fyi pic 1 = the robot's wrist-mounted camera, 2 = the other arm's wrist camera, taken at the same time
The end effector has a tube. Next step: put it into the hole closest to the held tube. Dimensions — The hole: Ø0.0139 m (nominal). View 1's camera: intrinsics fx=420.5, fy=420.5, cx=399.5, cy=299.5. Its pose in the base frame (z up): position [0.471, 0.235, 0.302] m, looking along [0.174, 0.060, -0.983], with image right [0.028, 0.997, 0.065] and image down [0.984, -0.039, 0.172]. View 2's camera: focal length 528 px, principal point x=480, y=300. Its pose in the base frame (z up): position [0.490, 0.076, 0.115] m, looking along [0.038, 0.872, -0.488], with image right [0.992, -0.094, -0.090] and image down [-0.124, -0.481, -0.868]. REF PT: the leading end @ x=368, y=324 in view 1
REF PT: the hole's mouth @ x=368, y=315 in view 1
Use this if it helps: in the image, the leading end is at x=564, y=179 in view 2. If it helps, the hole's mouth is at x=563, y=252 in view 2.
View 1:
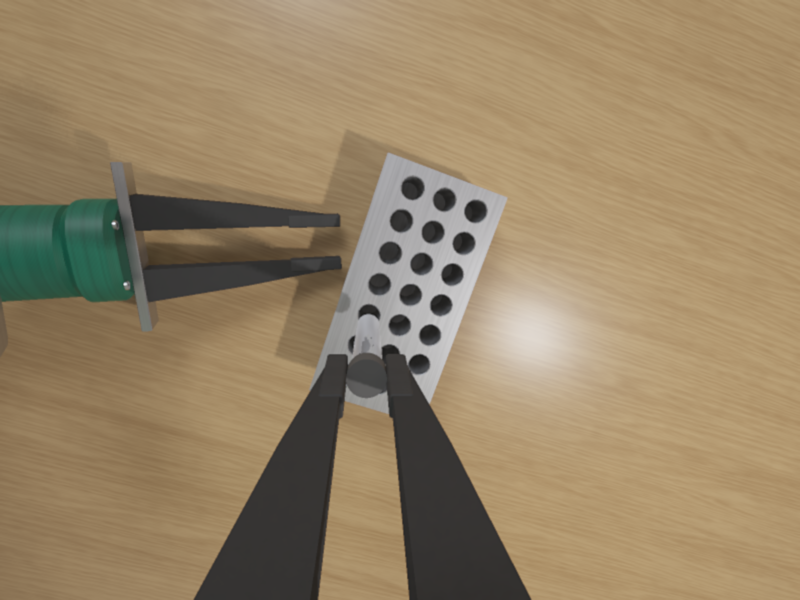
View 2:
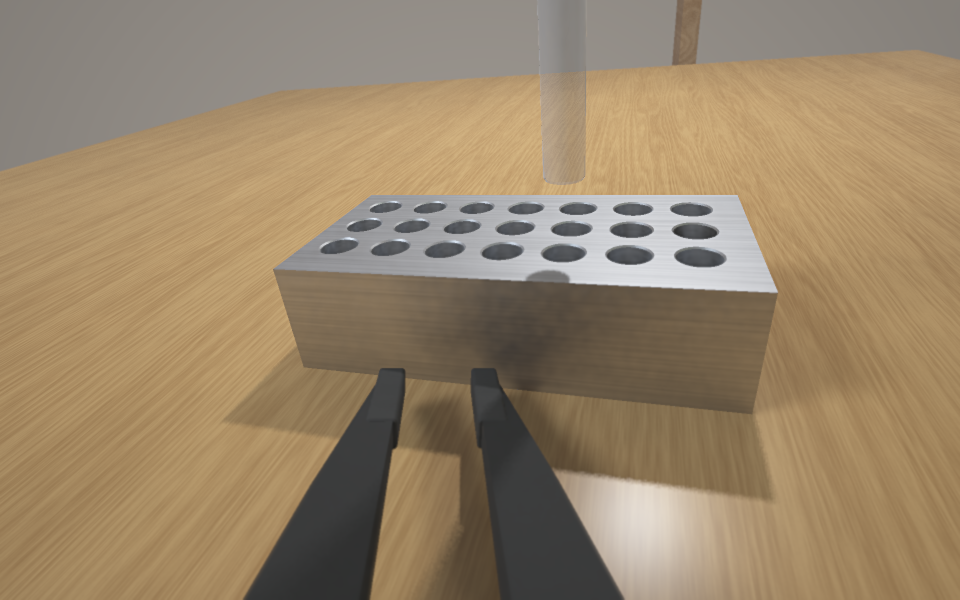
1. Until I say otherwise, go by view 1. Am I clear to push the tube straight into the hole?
Yes. It's lined up and straight, so push it straight in.
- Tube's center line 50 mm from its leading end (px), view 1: x=367, y=350
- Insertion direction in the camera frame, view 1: [-0.07, -0.17, 0.98]
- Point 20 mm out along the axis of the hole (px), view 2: x=562, y=193
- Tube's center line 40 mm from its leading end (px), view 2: x=562, y=31
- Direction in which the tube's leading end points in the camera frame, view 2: [0.09, 0.87, 0.49]
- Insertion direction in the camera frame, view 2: [0.09, 0.87, 0.49]
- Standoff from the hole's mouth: 24.5 mm
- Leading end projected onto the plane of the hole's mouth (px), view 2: x=565, y=252
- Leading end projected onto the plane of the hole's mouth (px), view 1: x=368, y=316
